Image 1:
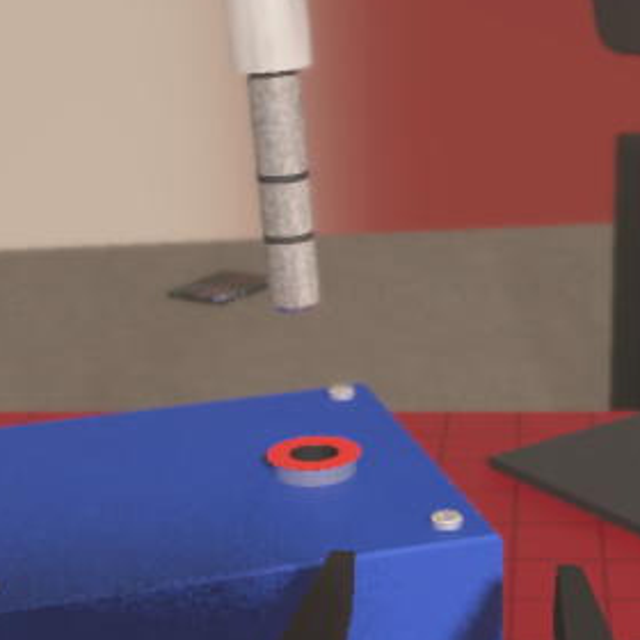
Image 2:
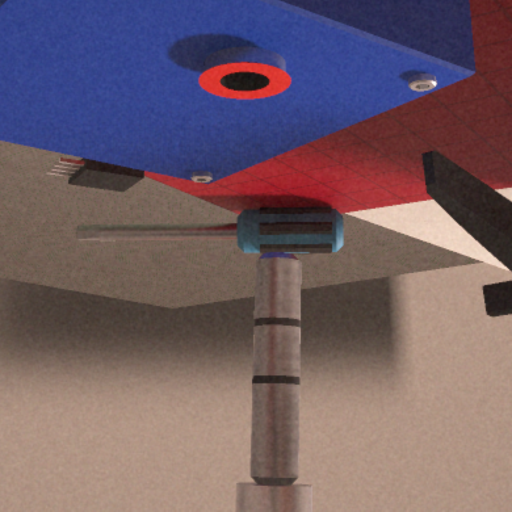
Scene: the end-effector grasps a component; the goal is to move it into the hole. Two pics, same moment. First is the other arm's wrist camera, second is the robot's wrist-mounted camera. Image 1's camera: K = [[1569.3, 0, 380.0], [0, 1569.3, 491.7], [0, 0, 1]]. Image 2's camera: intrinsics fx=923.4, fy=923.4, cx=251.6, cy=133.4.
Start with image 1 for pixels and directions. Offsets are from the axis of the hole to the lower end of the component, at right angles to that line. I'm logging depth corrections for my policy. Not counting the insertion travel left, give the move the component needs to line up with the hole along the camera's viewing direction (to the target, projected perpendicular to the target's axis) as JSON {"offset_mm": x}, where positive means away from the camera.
{"offset_mm": 8.8}

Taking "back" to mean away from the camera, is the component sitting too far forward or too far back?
too far forward

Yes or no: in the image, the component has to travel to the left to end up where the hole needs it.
No

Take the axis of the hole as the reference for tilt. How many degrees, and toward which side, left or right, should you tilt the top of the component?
2 degrees, right

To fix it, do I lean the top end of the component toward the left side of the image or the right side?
Right side

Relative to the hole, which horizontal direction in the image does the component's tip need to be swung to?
Left
